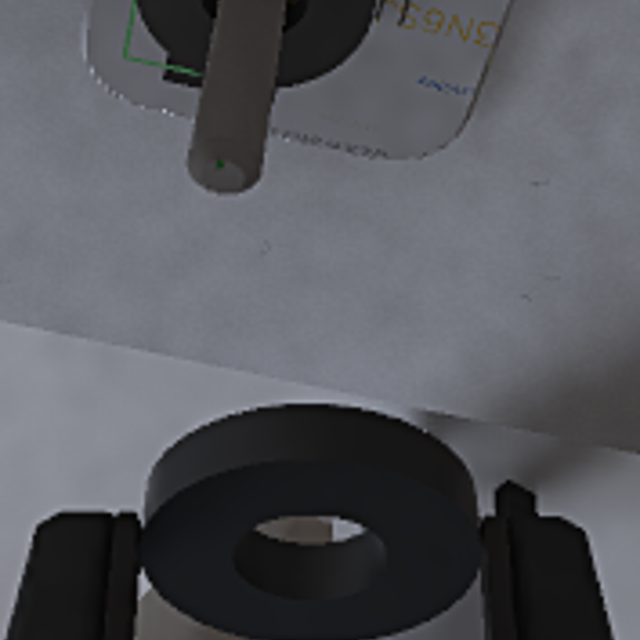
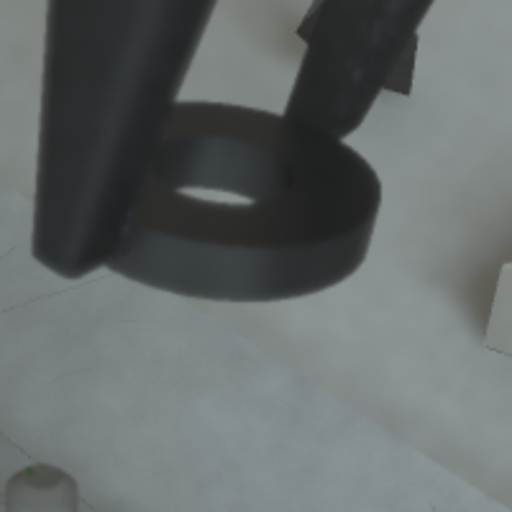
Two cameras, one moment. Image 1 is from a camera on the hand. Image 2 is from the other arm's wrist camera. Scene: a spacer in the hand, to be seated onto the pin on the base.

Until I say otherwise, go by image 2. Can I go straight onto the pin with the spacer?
Not yet. Swing the spacer's tail end 5 deg left, pivoting on its leading end. Move the spacer 15.5 mm left and 2.5 mm closer to the camera. Then slide it straight on.
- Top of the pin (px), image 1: (222, 177)
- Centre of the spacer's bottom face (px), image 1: (310, 501)
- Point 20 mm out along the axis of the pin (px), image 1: (197, 324)
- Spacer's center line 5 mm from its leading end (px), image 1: (310, 553)
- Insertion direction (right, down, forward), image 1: [0.07, -0.58, 0.81]
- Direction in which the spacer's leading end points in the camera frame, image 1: [0.01, -0.63, 0.78]
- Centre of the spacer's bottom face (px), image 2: (210, 221)
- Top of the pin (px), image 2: (42, 476)
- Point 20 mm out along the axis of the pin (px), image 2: (45, 319)
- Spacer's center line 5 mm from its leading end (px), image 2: (219, 174)
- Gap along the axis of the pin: 30.2 mm
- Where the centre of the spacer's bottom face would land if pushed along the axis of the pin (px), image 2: (186, 470)
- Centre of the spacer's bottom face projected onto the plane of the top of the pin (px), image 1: (329, 259)
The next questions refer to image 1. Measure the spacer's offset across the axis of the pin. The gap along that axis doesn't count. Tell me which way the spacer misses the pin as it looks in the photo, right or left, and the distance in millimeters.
Right, 12.2 millimeters
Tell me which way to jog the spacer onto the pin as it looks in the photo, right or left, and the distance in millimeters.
Left, 12.2 millimeters
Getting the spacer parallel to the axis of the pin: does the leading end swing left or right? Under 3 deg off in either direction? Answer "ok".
Right
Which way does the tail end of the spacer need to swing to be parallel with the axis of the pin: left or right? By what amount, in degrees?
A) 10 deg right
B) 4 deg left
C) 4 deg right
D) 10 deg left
B
